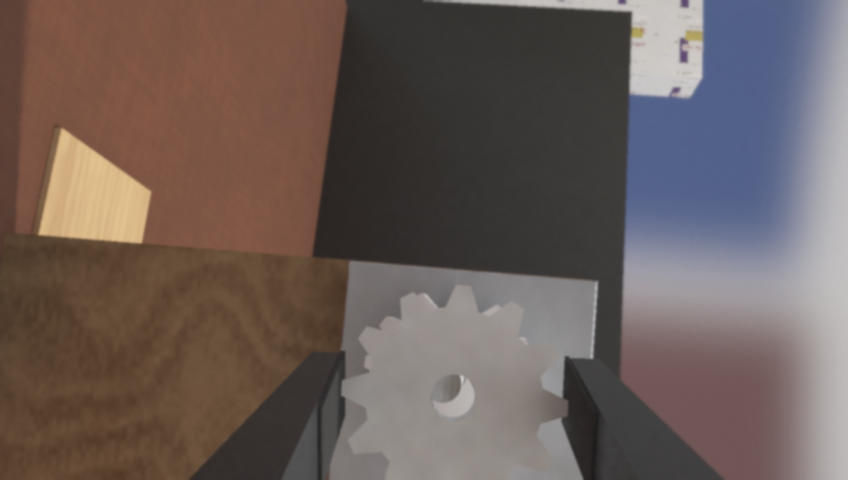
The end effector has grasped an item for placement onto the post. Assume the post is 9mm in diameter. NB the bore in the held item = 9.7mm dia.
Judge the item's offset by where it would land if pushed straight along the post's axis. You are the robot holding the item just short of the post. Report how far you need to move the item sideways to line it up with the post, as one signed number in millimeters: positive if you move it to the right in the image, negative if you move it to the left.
-3 mm

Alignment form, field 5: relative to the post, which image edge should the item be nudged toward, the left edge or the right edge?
Left edge

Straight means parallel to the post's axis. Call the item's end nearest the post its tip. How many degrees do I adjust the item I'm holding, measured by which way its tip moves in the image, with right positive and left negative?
3.5°

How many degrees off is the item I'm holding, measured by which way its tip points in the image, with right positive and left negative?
-3.5°

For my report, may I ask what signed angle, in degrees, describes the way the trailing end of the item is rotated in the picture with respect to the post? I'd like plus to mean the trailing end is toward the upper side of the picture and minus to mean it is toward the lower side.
+2.8°

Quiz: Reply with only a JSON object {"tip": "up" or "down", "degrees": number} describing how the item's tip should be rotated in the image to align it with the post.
{"tip": "up", "degrees": 2.8}

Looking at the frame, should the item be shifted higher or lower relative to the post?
Higher

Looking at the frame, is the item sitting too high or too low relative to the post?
Too low

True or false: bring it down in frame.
False
